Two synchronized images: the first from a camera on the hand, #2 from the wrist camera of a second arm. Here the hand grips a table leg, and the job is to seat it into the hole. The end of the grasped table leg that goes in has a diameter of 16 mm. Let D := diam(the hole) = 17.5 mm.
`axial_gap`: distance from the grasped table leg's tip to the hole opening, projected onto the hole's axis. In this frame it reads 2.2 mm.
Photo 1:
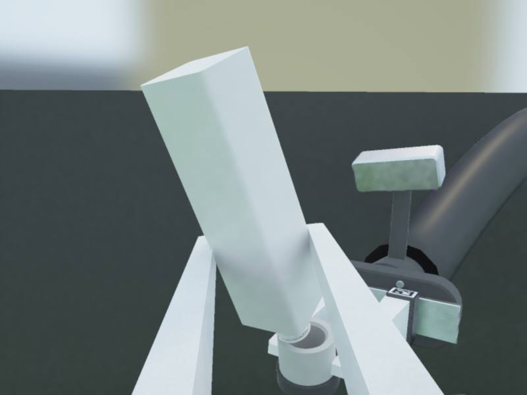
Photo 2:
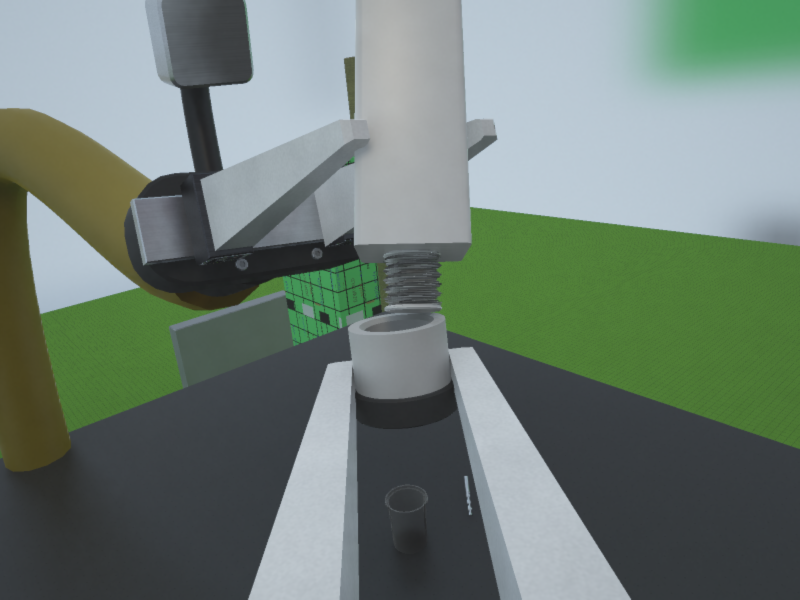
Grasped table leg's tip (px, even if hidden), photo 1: (293, 329)
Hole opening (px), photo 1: (305, 334)
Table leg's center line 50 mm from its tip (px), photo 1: (260, 240)
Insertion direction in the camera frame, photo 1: [0.08, 0.95, 0.29]
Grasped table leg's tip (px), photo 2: (413, 311)
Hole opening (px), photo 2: (396, 322)
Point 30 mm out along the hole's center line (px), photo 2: (383, 208)
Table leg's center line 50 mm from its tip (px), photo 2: (409, 129)
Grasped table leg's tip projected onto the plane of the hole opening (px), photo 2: (413, 318)
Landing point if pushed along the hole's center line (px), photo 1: (294, 333)

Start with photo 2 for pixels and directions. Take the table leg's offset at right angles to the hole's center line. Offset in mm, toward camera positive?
-2.2 mm

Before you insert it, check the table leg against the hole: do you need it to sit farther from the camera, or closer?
Closer

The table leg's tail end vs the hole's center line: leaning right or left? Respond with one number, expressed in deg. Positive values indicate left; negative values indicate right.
-6

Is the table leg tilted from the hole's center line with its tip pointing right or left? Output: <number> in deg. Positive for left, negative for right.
6

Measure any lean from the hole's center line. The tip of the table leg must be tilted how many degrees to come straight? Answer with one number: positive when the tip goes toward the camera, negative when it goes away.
-16°

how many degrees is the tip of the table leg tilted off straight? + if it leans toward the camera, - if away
+16°
